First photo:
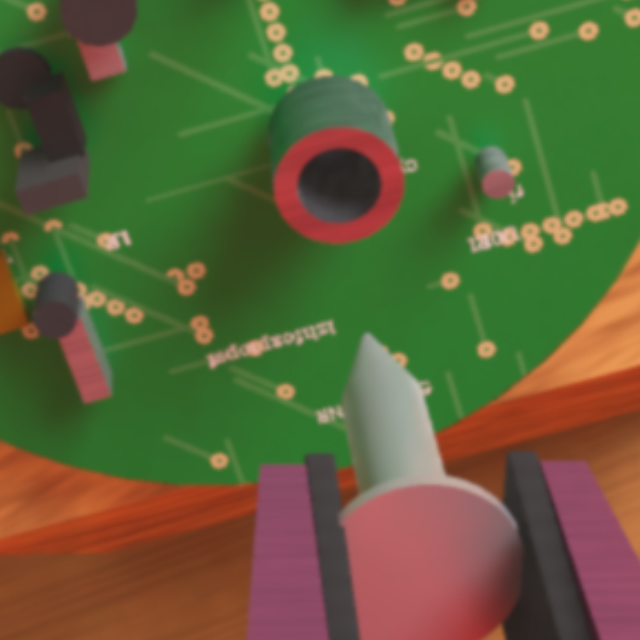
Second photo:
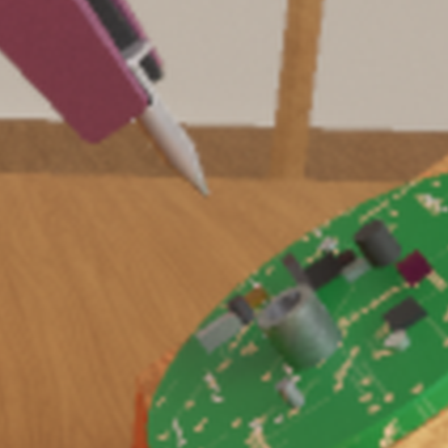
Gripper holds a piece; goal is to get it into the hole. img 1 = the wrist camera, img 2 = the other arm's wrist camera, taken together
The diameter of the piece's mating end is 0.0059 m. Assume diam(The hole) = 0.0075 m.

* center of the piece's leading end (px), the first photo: (367, 338)
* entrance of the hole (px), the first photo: (339, 185)
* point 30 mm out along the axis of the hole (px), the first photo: (374, 381)
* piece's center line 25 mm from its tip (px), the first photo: (415, 541)
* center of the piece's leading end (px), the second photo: (206, 194)
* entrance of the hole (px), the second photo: (283, 305)
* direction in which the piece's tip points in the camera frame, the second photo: [0.57, 0.77, 0.29]
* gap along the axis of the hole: 0.025 m
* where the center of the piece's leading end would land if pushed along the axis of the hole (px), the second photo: (286, 304)
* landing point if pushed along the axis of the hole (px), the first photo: (338, 179)
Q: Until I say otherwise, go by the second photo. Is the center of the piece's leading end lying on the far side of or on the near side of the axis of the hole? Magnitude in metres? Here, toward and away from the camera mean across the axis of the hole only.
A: 0.000 m
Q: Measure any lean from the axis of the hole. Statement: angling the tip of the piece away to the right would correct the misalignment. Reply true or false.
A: true
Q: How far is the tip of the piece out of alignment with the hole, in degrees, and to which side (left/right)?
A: 1.9 degrees, left
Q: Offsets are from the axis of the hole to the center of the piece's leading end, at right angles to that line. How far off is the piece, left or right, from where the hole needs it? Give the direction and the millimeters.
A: 1 mm right
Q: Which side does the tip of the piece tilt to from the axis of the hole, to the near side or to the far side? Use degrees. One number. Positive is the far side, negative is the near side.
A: 1.9
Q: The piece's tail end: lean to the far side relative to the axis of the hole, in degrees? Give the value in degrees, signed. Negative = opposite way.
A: -1.9
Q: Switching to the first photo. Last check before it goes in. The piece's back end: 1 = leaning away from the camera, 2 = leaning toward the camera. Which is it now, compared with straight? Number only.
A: 2
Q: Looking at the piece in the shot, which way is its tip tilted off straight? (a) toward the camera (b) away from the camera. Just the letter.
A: b
